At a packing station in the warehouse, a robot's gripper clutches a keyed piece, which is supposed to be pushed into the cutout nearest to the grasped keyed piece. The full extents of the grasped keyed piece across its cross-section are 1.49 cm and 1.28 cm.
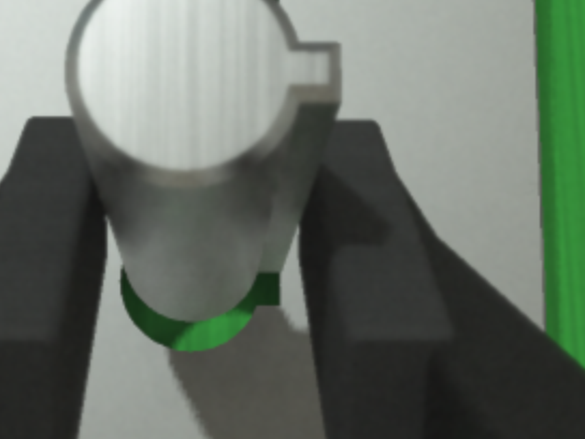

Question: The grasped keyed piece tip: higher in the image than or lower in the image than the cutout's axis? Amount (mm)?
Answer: 0.6 mm higher
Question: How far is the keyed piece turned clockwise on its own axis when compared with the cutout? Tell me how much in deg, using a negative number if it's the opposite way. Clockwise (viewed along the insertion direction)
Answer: 0
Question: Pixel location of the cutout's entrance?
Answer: x=190, y=281
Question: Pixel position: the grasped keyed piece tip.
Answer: x=192, y=255
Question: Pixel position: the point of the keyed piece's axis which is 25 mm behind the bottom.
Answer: x=189, y=205
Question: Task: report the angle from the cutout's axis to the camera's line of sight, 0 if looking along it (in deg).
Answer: 8
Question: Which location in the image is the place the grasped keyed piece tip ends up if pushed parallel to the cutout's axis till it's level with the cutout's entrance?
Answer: x=192, y=275
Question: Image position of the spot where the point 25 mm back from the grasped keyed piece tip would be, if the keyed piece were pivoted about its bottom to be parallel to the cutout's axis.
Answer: x=191, y=203
